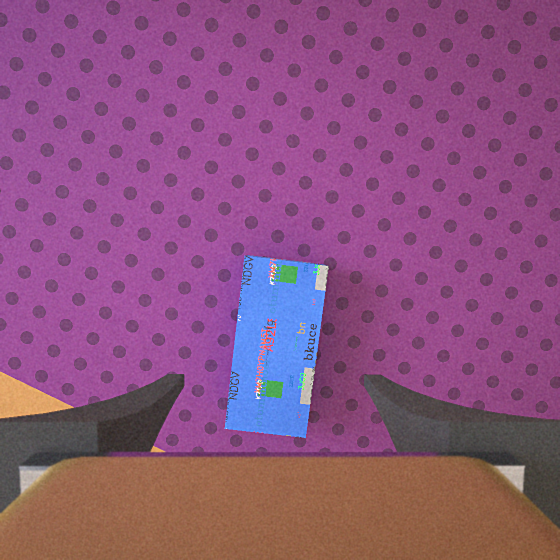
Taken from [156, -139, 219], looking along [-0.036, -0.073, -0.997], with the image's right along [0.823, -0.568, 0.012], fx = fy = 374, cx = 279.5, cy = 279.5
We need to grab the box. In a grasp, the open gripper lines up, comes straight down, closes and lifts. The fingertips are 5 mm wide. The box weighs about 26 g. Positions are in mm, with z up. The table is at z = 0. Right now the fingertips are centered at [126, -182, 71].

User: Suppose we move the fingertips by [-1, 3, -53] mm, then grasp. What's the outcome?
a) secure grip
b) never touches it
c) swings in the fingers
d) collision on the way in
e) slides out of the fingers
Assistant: a

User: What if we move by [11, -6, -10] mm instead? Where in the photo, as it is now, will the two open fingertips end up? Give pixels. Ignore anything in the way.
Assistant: [218, 368] and [386, 369]

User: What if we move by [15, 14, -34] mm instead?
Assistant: [208, 316] and [356, 316]

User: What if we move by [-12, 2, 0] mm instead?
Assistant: [157, 393] and [337, 393]

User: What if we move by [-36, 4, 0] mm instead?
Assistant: [106, 421] and [285, 421]
